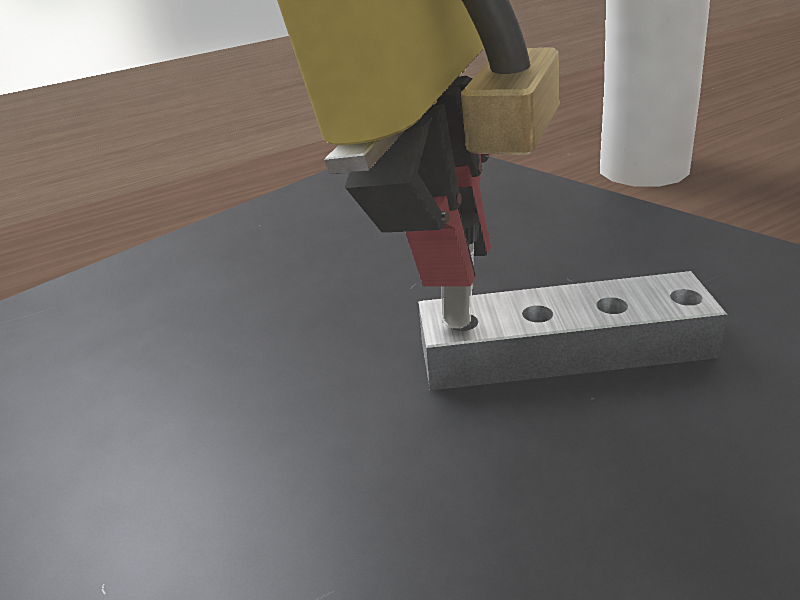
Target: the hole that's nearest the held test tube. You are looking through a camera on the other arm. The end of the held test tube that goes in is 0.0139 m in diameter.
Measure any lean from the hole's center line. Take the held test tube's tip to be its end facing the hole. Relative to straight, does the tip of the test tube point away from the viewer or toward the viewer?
away
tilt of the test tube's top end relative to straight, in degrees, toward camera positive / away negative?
+4°
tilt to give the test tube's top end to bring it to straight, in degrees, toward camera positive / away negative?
-4°
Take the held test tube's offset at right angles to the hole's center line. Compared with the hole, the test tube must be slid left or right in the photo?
Right
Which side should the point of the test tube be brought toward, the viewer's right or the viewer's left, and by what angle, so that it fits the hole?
The viewer's right, 3°
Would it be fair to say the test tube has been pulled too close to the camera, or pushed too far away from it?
pulled
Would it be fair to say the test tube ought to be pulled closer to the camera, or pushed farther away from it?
pushed
